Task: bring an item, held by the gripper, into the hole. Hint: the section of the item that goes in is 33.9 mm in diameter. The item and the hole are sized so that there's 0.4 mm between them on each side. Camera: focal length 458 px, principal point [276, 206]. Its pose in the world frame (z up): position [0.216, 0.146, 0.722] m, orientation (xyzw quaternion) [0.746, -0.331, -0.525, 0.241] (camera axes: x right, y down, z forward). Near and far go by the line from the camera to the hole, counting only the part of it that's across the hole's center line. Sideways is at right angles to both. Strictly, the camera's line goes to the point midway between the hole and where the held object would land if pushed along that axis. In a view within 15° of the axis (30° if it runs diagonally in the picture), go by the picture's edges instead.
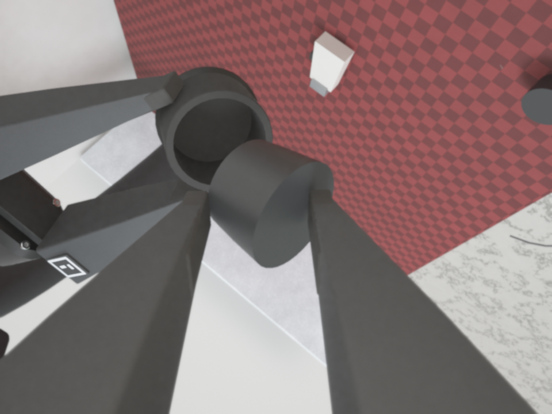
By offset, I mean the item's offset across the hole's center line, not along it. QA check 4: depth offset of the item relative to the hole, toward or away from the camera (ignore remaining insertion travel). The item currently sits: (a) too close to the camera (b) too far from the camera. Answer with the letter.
b
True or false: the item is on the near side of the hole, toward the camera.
False
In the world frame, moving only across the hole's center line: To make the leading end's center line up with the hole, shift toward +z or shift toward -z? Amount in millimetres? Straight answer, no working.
0.7 mm +z
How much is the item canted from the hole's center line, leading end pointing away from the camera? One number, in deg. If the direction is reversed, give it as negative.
-19
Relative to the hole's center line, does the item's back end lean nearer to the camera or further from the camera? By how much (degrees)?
19° further
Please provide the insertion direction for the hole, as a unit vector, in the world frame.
[-0.72, 0.54, -0.44]
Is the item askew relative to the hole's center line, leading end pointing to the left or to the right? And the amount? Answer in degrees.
24° left
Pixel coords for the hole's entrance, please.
[220, 144]
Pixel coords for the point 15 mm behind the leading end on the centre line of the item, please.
[278, 205]
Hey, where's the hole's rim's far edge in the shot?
[239, 180]
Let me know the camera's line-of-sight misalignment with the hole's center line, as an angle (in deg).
25
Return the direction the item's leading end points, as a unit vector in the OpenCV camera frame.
[-0.72, -0.46, 0.52]
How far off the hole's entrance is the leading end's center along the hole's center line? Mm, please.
28.3 mm
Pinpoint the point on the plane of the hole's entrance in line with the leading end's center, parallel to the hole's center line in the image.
[227, 149]
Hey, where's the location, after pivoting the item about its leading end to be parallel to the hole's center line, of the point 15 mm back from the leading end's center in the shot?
[256, 207]
